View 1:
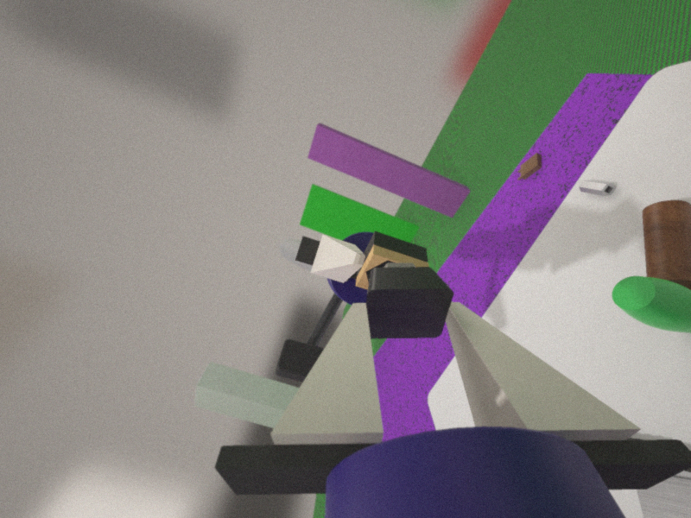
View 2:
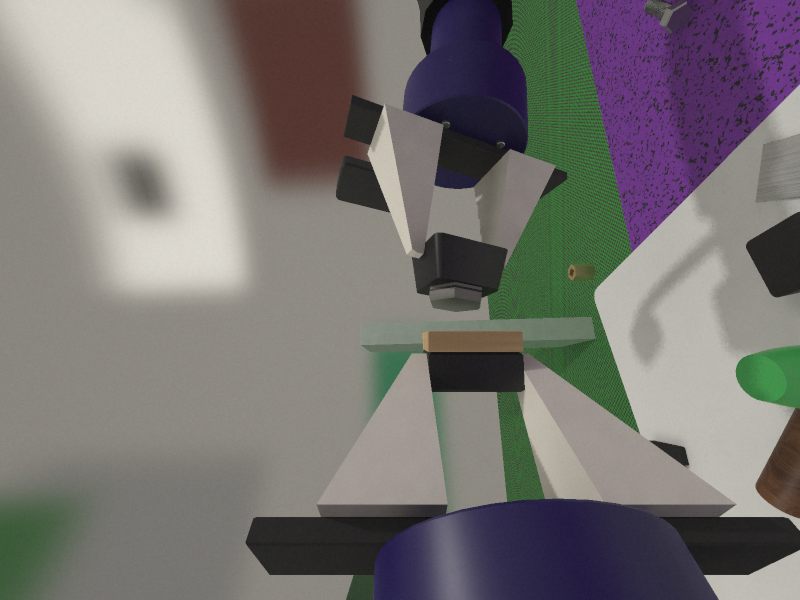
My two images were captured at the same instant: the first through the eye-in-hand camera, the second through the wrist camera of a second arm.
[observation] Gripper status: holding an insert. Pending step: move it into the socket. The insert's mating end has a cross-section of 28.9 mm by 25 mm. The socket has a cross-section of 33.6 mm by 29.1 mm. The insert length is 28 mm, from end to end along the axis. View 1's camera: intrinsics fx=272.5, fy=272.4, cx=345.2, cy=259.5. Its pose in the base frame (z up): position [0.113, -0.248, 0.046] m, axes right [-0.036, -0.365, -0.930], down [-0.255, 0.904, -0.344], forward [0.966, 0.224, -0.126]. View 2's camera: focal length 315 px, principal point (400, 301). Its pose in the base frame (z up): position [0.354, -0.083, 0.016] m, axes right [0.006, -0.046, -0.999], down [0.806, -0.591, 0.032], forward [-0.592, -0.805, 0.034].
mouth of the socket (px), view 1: (390, 279)
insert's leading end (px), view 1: (397, 279)
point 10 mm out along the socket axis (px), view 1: (390, 291)
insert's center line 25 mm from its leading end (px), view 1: (405, 311)
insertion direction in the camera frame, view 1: [0.12, -0.68, 0.72]
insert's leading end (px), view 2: (455, 305)
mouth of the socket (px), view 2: (466, 331)
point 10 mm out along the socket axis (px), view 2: (466, 309)
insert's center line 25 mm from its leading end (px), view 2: (457, 259)
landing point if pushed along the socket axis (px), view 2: (455, 332)
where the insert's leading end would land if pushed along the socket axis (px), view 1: (397, 263)
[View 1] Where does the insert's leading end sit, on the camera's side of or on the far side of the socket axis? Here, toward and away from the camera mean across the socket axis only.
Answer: camera's side
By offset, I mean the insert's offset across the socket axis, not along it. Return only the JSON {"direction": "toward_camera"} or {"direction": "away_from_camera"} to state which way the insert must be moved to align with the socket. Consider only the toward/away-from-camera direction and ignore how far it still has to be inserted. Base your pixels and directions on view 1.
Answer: {"direction": "away_from_camera"}
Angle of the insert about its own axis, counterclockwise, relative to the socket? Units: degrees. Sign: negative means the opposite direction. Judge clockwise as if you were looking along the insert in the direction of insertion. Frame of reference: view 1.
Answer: 18
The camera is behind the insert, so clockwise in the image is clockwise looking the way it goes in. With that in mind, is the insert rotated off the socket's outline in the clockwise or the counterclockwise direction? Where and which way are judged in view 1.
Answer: It's rotated off in the counterclockwise direction.
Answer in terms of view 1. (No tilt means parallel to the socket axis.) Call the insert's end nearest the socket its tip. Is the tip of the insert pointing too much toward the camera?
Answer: No
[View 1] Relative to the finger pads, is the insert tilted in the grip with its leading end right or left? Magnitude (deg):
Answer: 0°
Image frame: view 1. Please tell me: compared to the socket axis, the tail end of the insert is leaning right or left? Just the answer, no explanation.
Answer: right
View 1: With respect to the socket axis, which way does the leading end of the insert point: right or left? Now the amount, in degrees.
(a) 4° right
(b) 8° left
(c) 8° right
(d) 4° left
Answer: b
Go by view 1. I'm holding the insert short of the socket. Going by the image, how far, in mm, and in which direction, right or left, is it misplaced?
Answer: 4 mm, right
